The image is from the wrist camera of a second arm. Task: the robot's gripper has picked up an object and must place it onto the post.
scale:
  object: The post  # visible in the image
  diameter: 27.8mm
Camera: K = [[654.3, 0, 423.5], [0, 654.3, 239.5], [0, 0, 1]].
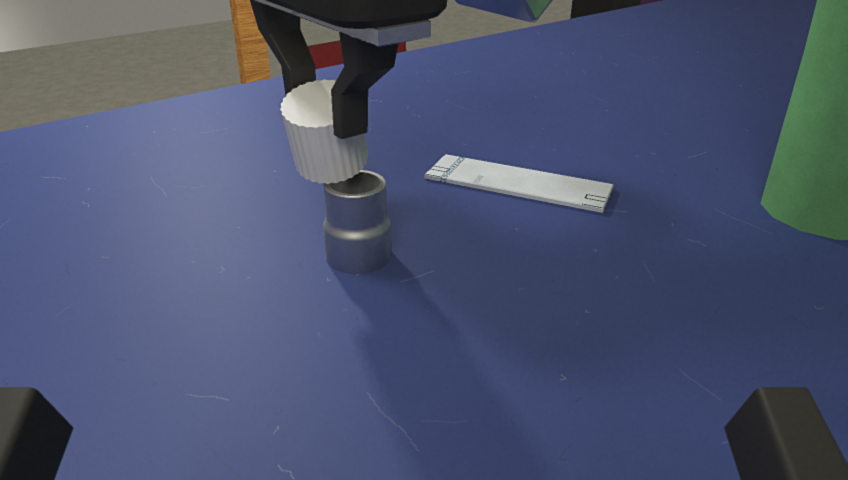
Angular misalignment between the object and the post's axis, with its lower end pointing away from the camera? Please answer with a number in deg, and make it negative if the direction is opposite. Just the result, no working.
17

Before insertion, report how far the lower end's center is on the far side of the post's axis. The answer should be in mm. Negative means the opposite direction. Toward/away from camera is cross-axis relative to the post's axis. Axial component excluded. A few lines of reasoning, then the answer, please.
Lower end at [331, 158], post at [354, 182]
Gap along the axis ≈ 6.3 mm
Pushed straight on, it lands at [332, 171]
Its miss has a component of 12.3 px further from the camera
Scale that way ≈ 0.94 px/mm
Offset = 12.3 / 0.94 = 13.1 mm
=> 13.1

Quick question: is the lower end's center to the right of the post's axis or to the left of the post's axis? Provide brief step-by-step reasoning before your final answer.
Lower end at [331, 158], post at [354, 182]
Gap along the axis ≈ 6.3 mm
Pushed straight on, it lands at [332, 171]
Its miss has a component of 21.6 px to the left
Scale that way ≈ 2.22 px/mm
Offset = 21.6 / 2.22 = 9.7 mm
=> Left

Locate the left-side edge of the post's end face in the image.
[324, 183]

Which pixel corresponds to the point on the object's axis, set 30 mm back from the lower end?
[320, 104]

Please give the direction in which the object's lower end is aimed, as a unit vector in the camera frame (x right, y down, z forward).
[0.05, 0.67, 0.74]
